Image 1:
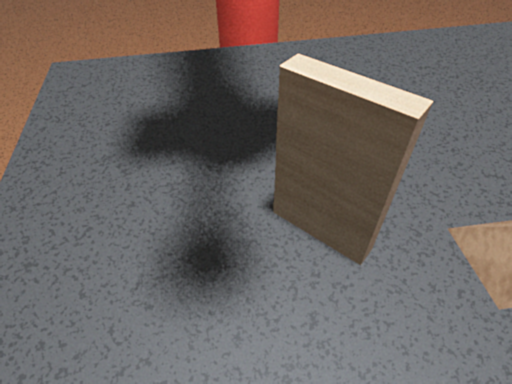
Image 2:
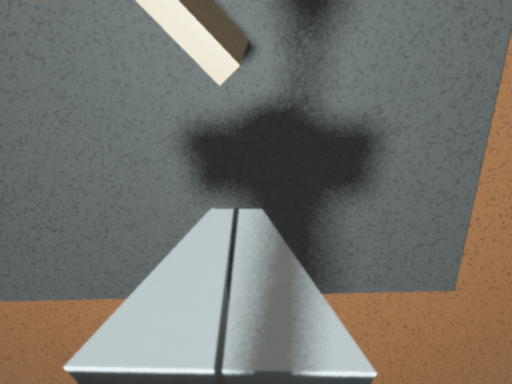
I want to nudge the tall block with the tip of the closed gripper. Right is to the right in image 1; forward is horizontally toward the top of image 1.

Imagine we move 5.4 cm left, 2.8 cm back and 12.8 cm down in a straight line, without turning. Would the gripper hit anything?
No.
